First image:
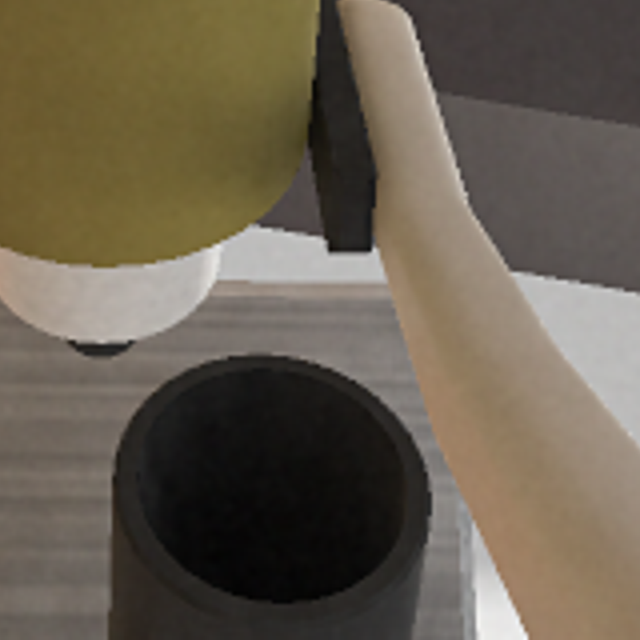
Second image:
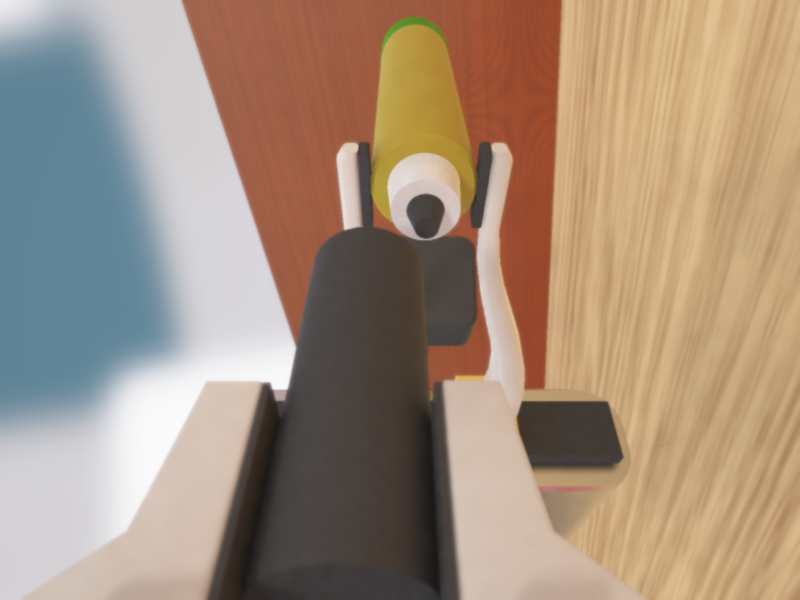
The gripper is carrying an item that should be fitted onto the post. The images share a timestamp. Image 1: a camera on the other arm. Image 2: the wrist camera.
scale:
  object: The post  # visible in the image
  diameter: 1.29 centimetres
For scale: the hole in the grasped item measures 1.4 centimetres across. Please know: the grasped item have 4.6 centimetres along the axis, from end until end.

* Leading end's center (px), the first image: (272, 478)
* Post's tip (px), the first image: (100, 327)
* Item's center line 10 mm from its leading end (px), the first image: (261, 602)
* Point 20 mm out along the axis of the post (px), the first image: (95, 580)
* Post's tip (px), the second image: (426, 228)
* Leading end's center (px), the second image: (368, 272)
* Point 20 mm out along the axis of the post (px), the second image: (432, 313)
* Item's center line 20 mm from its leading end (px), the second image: (360, 372)
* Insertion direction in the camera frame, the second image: [0.00, -0.65, 0.76]
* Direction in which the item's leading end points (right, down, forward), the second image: [0.00, -0.65, 0.76]
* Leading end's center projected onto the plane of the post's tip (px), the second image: (370, 243)
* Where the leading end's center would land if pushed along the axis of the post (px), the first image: (281, 374)
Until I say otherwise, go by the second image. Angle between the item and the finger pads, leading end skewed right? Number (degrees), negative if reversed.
0
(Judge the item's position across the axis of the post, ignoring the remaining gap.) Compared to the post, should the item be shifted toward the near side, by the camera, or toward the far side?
Toward the near side, 2.8 mm.
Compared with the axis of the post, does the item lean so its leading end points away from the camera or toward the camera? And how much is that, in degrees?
0°
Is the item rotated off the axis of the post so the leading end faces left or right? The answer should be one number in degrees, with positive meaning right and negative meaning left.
0
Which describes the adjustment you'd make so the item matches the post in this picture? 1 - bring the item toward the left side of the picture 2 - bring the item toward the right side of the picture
2
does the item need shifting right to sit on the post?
yes
